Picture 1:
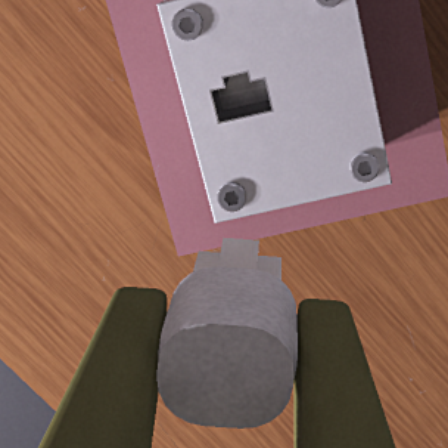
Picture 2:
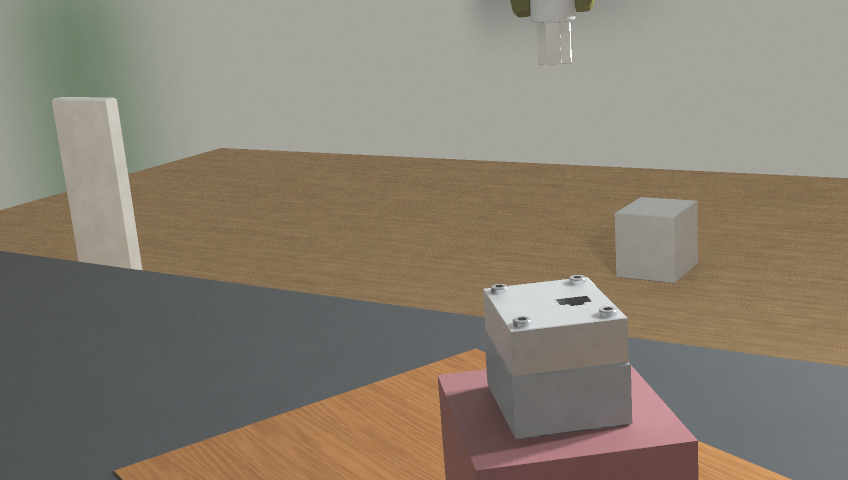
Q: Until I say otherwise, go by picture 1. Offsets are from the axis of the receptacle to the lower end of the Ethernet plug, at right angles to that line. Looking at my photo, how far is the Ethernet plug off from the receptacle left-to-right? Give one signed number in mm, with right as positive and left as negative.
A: +2.9 mm
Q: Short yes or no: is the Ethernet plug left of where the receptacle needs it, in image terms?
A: No
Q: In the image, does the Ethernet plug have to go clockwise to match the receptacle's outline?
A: No.
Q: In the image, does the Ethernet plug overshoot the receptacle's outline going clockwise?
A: Yes.
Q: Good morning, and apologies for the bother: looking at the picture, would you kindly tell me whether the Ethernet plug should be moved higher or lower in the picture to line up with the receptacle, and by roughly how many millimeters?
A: Higher, by 10.5 mm
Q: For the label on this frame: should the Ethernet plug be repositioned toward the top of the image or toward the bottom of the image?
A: Top
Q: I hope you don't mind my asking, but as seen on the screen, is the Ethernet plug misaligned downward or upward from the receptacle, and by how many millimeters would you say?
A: Downward, 10.5 mm
